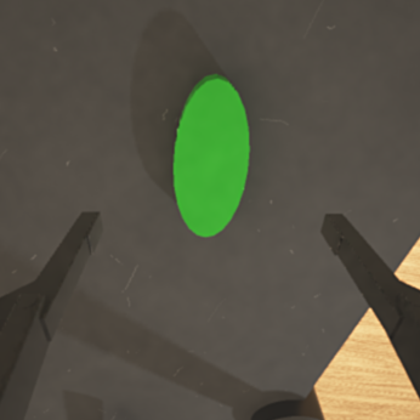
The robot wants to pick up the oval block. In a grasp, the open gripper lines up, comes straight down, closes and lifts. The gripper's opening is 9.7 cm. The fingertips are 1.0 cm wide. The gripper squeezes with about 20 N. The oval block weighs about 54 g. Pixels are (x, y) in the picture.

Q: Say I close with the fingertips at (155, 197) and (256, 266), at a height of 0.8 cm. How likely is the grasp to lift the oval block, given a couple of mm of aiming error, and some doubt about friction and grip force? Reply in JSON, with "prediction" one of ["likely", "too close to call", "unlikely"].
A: {"prediction": "unlikely"}
